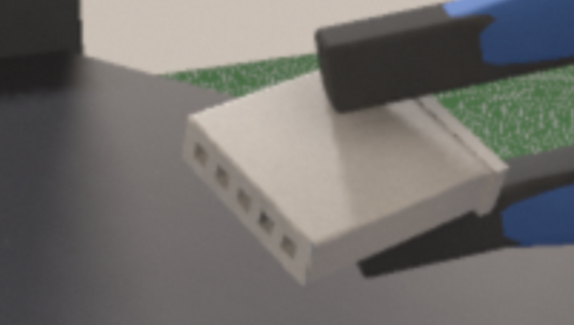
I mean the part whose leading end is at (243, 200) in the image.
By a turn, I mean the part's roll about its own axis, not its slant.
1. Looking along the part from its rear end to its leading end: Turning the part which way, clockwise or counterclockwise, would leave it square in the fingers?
clockwise
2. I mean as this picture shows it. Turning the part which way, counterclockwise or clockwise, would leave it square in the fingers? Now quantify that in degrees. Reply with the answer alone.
counterclockwise, 29 degrees
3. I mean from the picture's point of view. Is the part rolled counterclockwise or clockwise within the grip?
clockwise
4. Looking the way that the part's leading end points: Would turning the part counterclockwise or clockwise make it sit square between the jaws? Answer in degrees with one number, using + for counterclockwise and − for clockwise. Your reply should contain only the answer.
-29
